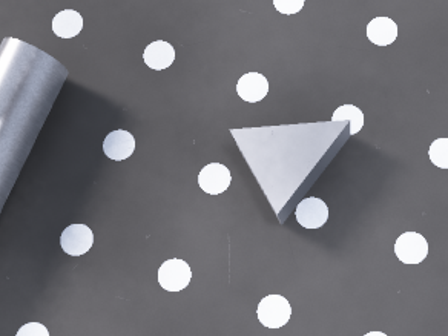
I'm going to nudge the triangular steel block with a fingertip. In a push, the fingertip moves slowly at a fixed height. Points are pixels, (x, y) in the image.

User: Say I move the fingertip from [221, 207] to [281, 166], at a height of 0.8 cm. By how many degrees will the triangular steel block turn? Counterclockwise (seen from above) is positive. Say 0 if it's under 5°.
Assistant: 0
